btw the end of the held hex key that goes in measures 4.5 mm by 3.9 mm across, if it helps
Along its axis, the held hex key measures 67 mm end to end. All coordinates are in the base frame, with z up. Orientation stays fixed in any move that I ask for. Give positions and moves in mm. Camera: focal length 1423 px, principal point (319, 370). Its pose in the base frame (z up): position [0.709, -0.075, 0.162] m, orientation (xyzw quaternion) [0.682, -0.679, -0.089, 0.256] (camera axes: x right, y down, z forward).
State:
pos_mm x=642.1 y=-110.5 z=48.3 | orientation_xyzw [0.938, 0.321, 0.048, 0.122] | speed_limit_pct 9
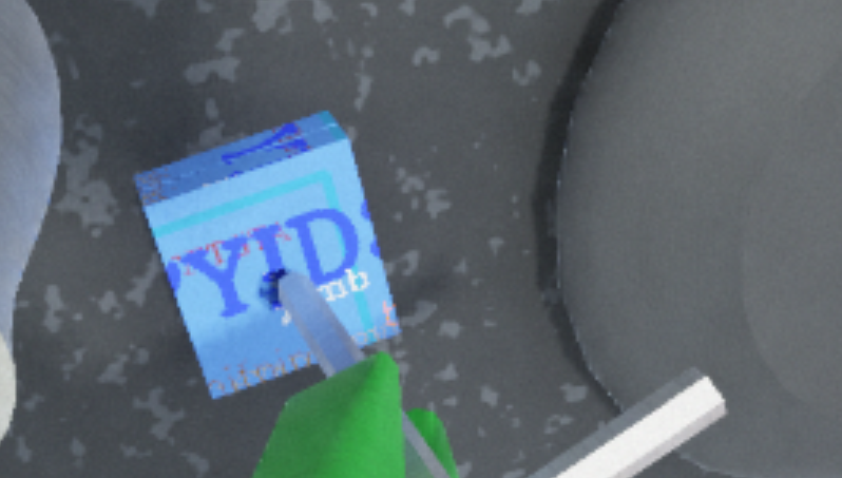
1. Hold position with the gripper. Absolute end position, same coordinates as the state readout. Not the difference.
x=642.1 y=-110.5 z=48.3
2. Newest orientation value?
[0.938, 0.321, 0.048, 0.122]
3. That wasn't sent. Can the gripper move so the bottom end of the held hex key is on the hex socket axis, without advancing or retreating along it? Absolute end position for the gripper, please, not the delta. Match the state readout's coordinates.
x=641.4 y=-109.0 z=48.3
